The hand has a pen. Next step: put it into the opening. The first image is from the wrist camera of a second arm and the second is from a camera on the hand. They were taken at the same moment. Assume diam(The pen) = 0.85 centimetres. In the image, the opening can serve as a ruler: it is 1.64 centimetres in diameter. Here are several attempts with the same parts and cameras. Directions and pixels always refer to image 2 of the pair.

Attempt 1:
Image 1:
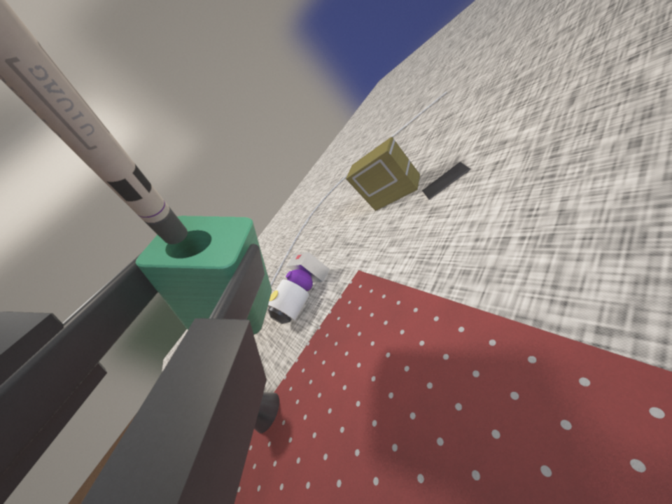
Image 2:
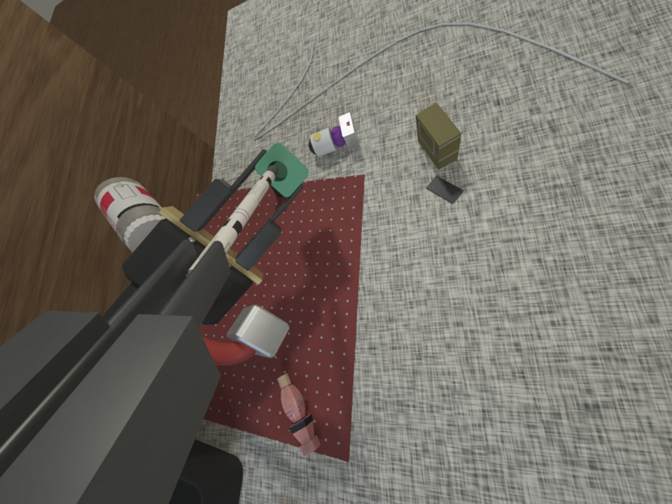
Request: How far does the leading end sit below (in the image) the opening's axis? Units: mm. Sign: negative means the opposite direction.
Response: -1.2
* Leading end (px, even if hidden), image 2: (273, 170)
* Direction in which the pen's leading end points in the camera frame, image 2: [0.04, -0.59, 0.81]

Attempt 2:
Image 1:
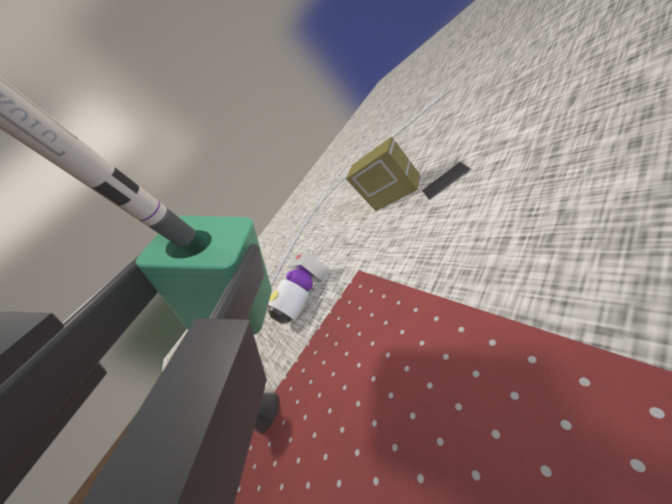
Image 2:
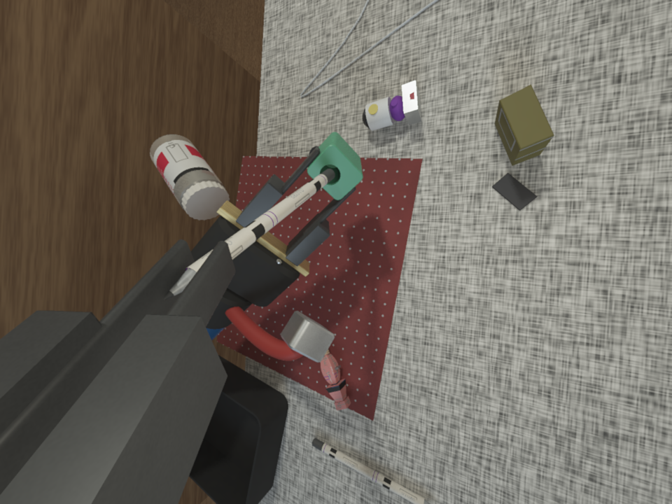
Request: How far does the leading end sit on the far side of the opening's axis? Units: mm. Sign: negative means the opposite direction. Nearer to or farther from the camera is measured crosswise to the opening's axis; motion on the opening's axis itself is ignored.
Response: -1.5
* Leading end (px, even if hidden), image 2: (330, 173)
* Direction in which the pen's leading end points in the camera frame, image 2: [0.40, -0.54, 0.74]

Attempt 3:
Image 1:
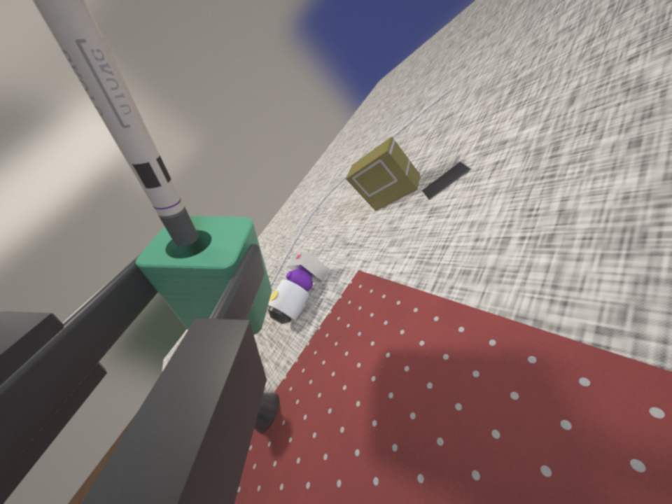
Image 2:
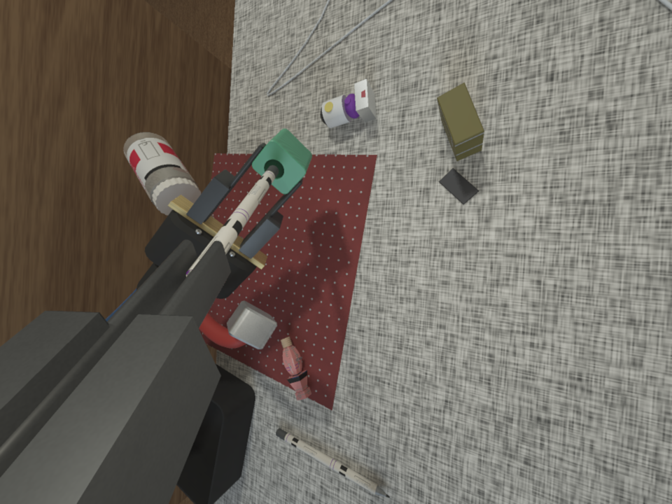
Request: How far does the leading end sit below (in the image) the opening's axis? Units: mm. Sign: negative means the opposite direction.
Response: 0.0
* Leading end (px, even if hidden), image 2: (273, 170)
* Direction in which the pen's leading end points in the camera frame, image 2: [0.04, -0.59, 0.81]

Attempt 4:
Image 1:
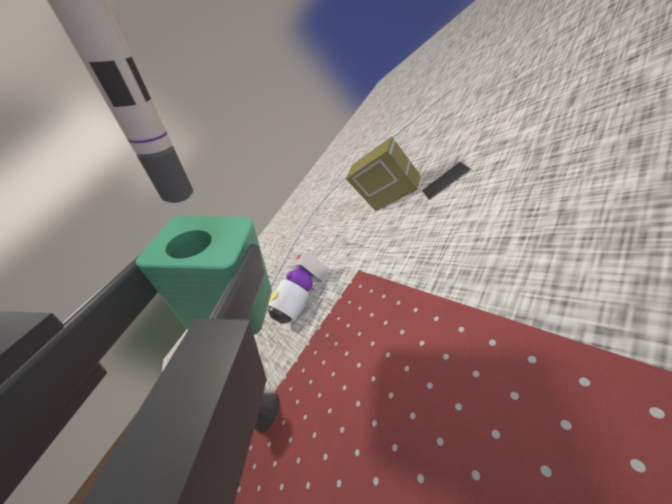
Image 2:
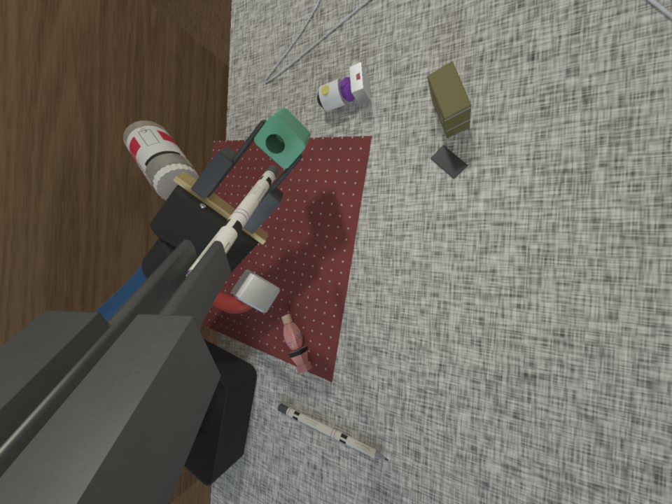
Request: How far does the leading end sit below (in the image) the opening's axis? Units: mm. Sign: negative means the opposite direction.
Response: 13.8
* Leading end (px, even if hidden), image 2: (273, 170)
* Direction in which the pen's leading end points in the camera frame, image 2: [0.04, -0.59, 0.81]
